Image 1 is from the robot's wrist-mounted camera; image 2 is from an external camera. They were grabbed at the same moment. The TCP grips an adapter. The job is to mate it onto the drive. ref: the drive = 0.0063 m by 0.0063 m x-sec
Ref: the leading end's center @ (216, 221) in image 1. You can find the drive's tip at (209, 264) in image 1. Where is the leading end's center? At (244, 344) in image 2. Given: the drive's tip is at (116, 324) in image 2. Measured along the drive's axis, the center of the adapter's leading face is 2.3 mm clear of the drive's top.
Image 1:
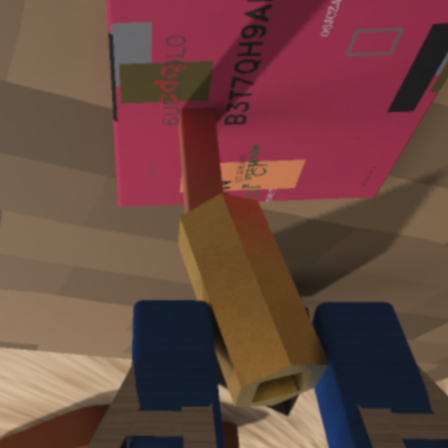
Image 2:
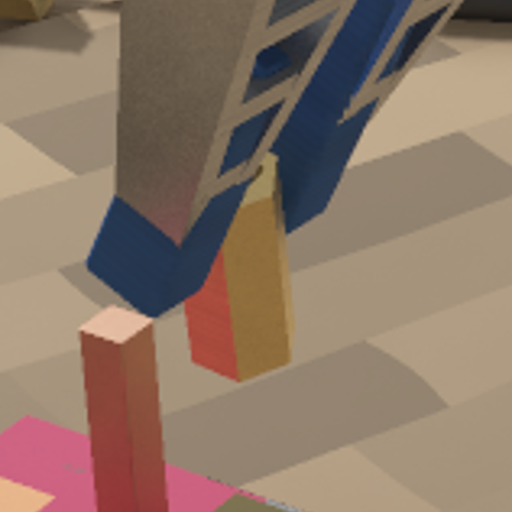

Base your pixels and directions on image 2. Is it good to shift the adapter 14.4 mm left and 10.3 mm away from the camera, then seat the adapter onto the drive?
No. Tilt the adapter's back end 2.7° right and 13.3° away from the camera, pivoting on its leading end. Then make that move, and guide it straight on.
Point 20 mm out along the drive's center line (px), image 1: (219, 376)
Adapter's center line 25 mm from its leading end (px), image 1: (277, 377)
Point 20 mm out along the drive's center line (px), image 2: (102, 174)
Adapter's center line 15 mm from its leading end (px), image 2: (232, 250)
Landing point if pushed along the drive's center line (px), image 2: (245, 361)
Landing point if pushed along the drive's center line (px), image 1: (214, 207)
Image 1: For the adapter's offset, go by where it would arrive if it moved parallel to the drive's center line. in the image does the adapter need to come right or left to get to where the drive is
left
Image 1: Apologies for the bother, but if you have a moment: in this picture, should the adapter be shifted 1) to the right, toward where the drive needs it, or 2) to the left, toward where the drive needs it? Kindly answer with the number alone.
2
